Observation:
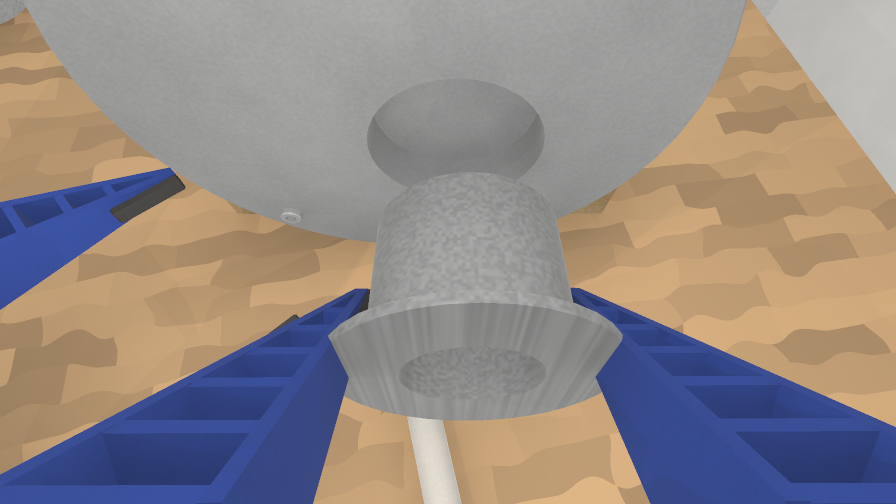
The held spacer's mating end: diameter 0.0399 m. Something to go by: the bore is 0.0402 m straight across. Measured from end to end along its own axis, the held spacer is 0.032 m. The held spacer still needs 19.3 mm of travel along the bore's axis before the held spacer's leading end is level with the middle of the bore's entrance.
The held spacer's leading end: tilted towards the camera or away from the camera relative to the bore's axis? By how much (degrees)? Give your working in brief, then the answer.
If it were straight, the held spacer would be seen about 62° from end-on
It's seen about 51° from end-on
Its tail end leans 62 - 51 = 11° towards the camera, so its leading end points away from the camera
So: away, 11°

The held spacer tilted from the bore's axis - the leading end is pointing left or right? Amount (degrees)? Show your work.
Leading end at (466, 237)
30 mm back along its center line: (471, 365)
If it were straight, that would be at (470, 374)
The difference has a component of 1.2 px right
At about 5.27 px/mm, that's 1.2 / 5.27 = 0.2 mm
Its tail end leans asin(0.2 / 30) = 0° that way
So: 0°

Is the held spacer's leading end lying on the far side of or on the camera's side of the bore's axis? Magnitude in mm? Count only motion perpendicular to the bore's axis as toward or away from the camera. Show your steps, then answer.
Leading end at (466, 237), bore at (455, 148)
Gap along the axis ≈ 19.3 mm
Pushed straight in, it lands at (465, 167)
Its miss has a component of 19.9 px away from the camera
Scale that way ≈ 2.65 px/mm
Offset = 19.9 / 2.65 = 7.5 mm
So: far side, 7.5 mm

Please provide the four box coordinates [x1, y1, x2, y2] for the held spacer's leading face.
[377, 172, 556, 285]

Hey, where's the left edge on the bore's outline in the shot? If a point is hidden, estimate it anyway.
(368, 150)

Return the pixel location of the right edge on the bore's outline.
(543, 145)

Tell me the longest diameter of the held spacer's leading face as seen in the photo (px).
179 px

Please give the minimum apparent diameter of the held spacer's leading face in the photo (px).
112 px
